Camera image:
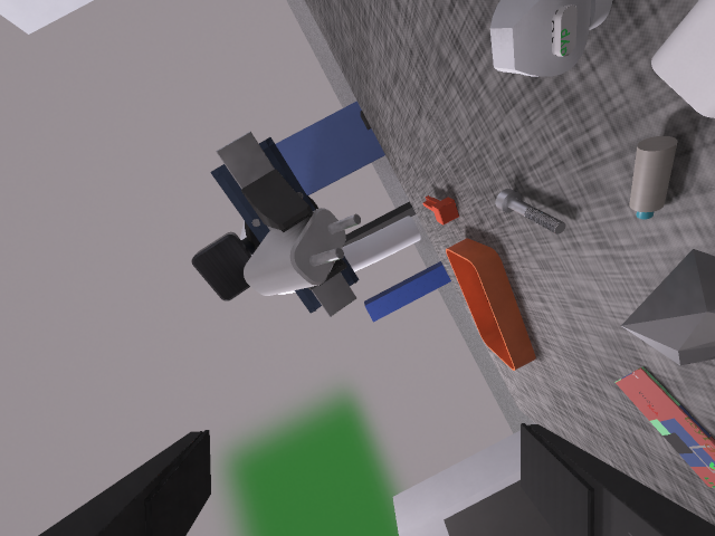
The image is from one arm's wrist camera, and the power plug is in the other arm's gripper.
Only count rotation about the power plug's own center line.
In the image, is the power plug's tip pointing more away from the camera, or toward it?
Toward

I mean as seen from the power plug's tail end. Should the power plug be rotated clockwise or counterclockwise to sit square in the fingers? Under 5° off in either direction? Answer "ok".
Counterclockwise

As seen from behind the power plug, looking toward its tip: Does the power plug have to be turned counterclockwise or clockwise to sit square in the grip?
Counterclockwise

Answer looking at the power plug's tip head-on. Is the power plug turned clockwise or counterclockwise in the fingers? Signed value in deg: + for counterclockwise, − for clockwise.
15

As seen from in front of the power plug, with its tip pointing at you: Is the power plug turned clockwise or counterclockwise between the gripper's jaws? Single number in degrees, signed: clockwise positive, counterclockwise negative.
-15
